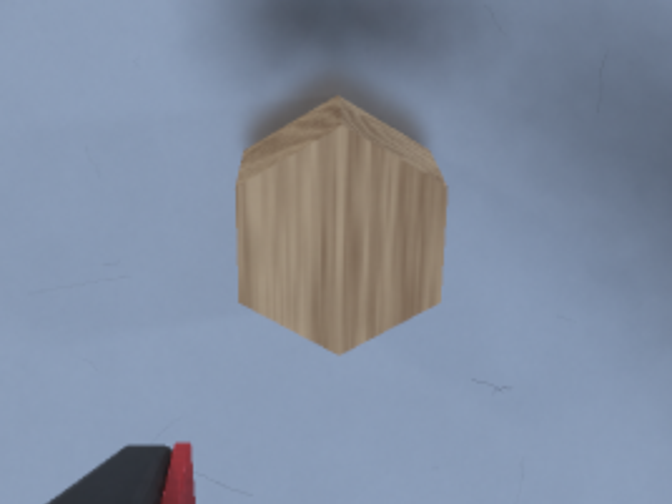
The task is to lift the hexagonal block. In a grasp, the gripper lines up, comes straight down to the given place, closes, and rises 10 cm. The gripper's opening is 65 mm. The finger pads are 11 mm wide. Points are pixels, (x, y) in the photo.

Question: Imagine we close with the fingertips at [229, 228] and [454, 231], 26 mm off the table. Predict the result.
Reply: It's held firmly, and lifts cleanly.
